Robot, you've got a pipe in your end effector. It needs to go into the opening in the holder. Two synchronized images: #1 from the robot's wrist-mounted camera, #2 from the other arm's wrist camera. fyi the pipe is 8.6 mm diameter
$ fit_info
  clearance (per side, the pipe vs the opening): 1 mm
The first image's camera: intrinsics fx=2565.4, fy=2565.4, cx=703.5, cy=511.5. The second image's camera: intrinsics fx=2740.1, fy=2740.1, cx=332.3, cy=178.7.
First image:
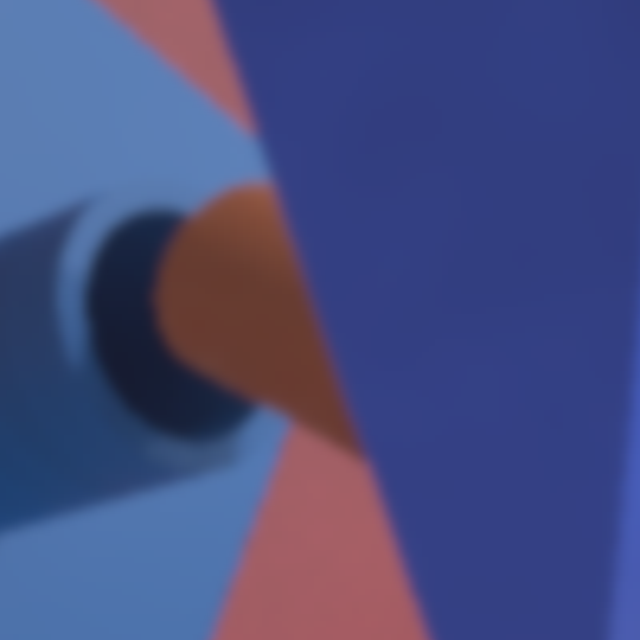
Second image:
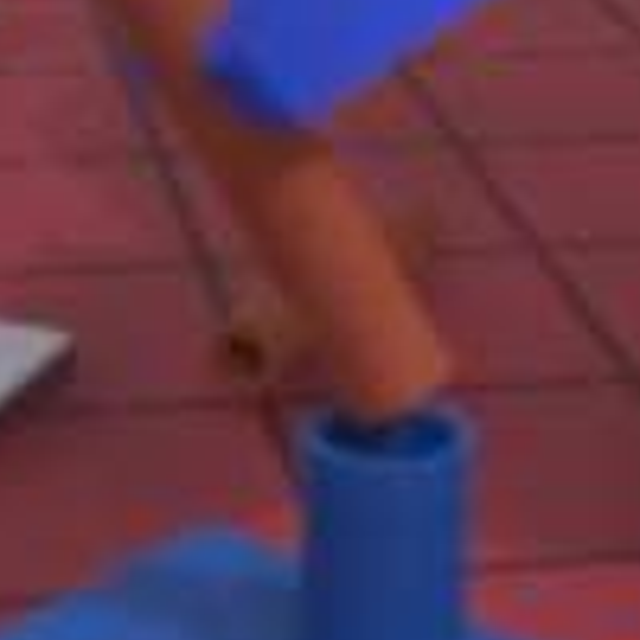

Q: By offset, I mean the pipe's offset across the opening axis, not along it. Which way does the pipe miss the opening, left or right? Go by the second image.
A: right
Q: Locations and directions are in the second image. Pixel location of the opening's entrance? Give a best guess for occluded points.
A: (388, 432)
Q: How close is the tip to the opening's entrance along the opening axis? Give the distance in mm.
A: 3.7 mm
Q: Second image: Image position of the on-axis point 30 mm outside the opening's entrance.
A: (399, 56)
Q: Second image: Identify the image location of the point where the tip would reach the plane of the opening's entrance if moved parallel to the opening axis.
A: (403, 435)
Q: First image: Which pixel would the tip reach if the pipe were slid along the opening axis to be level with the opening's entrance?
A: (187, 298)
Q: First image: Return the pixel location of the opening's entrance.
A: (182, 325)
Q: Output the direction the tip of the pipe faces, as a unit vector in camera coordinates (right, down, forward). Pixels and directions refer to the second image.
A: [0.50, 0.84, 0.20]
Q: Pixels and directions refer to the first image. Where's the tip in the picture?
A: (242, 278)
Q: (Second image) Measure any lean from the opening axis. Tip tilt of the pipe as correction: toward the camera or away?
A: As correction, the tip should be tilted 5° away from the camera.
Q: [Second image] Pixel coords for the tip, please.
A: (405, 391)
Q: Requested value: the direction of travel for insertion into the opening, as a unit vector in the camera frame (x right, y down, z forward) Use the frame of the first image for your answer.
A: [-0.77, 0.18, 0.61]
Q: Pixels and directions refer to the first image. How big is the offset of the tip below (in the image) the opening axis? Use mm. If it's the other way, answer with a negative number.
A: -1.0
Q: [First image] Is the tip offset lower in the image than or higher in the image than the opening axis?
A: higher
